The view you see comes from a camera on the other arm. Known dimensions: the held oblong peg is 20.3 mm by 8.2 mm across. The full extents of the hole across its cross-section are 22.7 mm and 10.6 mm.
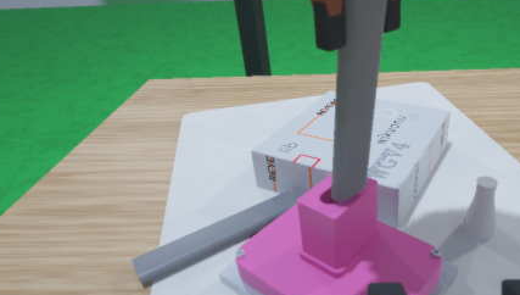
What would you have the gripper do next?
Swing the held oblong peg's rear end 5 degrees left and 6 degrees to the far side, pivoting on its lower end. Turn it 9 degrees counterclockwise, as seen from its rear end. Move the held oblong peg 5.1 mm left and 4.3 mm to the far side. Then slide it straight in.
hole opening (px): (338, 190)
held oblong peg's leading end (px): (348, 190)
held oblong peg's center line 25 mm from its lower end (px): (352, 148)
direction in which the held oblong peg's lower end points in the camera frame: [-0.04, 0.80, 0.59]
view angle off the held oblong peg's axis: 48 degrees
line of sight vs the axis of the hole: 54 degrees
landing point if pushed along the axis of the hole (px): (349, 195)
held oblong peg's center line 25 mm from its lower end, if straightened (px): (347, 144)
